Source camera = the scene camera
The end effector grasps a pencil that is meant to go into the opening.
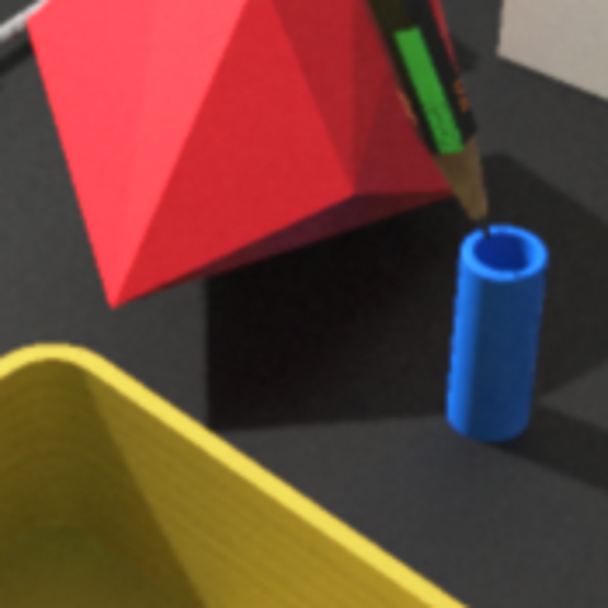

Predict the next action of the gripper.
Swing the pencil's top 19 deg to the right and 9 deg further from the camera, pivoting on its bottom. Move the pencil 0.0024 m to the right and 0.0028 m further from the camera. Then guide it straight in.
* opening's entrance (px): (504, 252)
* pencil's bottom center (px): (487, 237)
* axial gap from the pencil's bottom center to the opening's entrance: 0.0044 m
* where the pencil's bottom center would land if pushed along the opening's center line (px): (485, 263)
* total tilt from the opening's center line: 21 deg
